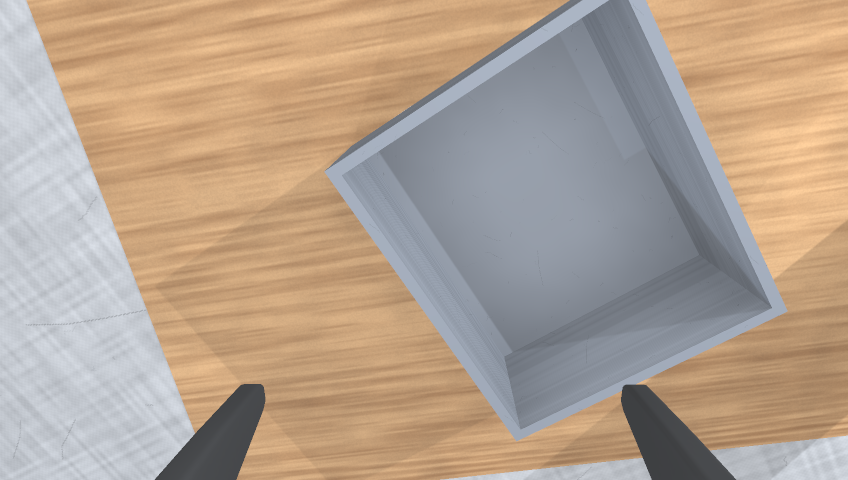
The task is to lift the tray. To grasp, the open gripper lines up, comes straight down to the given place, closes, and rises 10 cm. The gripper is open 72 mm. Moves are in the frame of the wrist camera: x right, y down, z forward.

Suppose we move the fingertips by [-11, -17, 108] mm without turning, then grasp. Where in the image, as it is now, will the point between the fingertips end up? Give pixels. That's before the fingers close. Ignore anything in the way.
[404, 273]

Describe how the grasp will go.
It's held firmly, and lifts cleanly.
